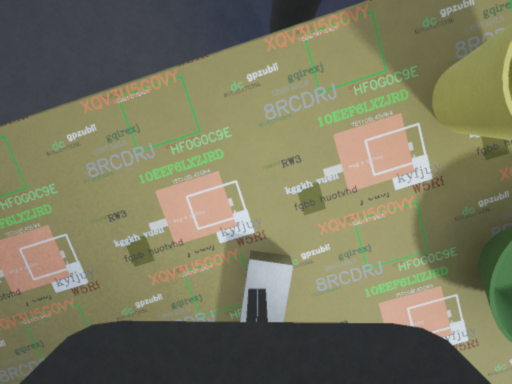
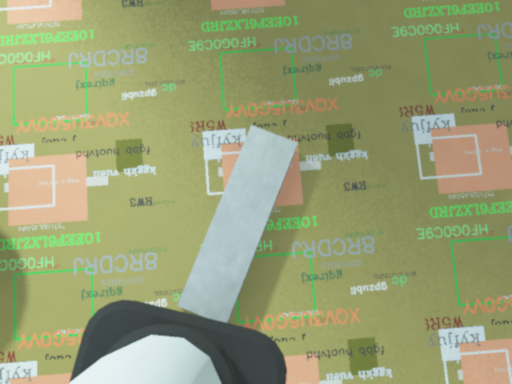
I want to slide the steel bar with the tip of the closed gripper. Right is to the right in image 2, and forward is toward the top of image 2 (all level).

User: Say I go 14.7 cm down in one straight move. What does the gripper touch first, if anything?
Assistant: The table
